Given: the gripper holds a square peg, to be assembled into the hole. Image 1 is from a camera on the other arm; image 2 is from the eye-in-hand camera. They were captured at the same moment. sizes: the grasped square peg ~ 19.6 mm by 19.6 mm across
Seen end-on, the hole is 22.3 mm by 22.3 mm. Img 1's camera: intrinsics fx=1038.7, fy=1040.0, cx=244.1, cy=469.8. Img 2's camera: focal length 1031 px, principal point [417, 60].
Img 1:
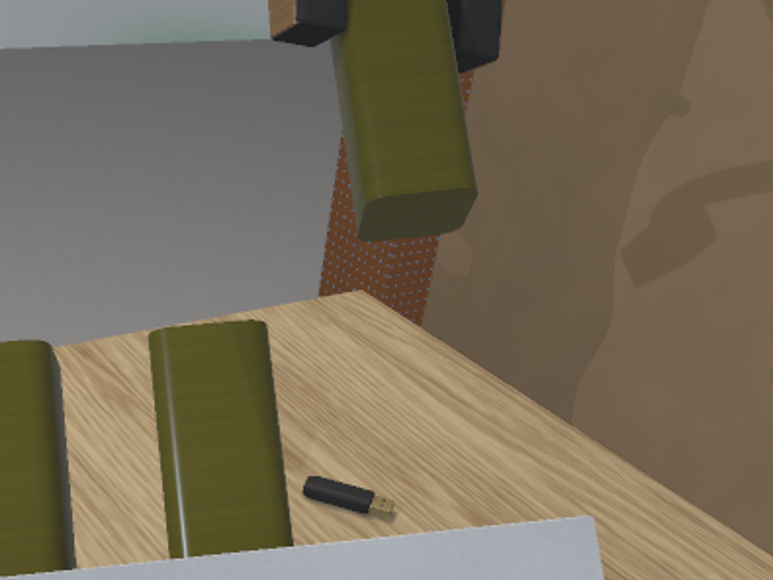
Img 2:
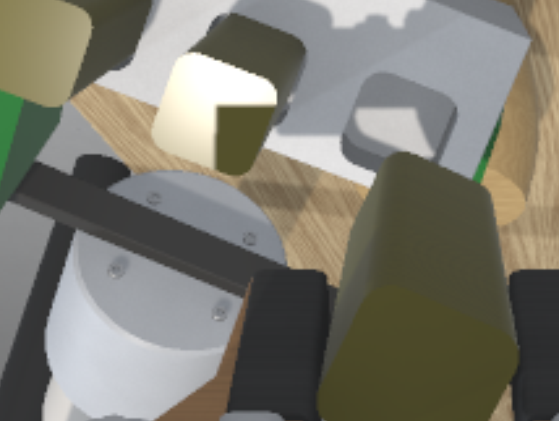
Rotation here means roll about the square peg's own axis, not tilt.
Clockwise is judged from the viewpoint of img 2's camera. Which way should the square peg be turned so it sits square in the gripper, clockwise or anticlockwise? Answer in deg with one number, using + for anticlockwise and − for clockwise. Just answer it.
25
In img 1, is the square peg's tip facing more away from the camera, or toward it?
Toward
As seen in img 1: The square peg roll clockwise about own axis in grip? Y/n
No
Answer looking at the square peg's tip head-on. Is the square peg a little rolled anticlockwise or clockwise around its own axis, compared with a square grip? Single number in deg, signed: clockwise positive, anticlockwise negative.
-25
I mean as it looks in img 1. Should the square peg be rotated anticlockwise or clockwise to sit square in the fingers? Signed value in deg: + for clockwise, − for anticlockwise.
25
